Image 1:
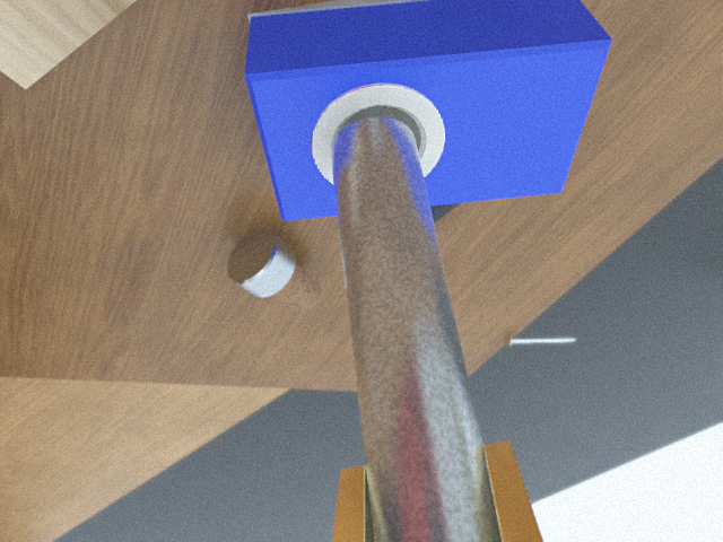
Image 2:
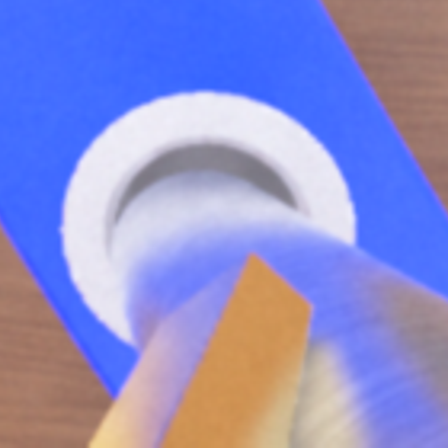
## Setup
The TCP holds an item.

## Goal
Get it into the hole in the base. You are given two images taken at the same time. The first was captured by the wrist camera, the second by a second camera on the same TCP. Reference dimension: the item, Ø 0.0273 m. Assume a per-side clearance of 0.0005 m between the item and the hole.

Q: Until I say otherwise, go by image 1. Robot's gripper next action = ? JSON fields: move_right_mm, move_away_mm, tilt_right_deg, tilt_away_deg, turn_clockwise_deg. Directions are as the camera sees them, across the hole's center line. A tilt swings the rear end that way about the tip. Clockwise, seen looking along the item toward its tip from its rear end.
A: {"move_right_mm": 2.0, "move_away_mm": 2.3, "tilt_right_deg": 0, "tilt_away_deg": -11, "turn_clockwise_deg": 0}
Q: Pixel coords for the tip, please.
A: (372, 149)
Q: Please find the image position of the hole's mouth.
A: (378, 147)
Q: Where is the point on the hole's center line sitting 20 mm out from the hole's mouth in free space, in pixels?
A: (386, 188)
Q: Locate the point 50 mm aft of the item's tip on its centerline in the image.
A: (396, 290)
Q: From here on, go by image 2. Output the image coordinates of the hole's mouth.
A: (208, 235)
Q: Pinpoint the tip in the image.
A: (203, 261)
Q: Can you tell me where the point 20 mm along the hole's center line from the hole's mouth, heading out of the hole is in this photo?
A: (206, 274)
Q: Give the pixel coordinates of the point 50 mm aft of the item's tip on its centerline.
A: (268, 339)
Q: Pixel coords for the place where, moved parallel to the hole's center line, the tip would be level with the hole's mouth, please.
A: (203, 254)
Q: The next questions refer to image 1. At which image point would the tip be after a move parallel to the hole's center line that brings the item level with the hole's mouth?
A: (371, 142)
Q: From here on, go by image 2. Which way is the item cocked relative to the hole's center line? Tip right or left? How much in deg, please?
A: Left, 8°
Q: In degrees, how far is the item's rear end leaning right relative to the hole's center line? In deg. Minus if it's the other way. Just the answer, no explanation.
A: 8
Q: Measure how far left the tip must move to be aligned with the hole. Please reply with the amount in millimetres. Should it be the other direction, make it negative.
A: -0.6
